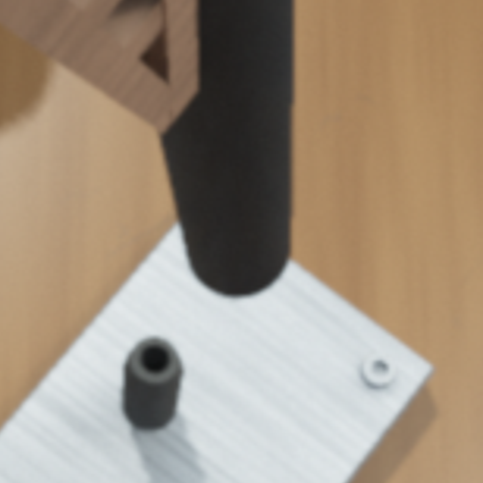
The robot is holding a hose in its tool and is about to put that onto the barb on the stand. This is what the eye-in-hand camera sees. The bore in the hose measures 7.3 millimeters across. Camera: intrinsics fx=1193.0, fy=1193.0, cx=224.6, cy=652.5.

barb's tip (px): x=155, y=359
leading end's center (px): x=238, y=247
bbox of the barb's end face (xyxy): [130, 335, 179, 382]
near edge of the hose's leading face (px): x=229, y=299
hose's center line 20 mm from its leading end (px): x=227, y=144
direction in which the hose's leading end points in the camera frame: [0.05, 0.04, 1.00]
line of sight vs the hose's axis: 21°
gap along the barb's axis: 23.1 mm
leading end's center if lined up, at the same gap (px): x=167, y=255
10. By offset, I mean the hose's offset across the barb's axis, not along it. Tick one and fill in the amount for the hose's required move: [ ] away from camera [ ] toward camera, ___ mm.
Toward camera, 2.2 mm
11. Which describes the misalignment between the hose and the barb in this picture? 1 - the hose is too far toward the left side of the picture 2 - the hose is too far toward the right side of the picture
2
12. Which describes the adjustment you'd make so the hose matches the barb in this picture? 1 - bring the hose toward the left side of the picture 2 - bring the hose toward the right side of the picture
1
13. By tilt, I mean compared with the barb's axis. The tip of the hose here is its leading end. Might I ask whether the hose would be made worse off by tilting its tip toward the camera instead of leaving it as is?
No
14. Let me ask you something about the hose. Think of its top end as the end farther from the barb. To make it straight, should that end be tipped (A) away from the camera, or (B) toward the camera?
A
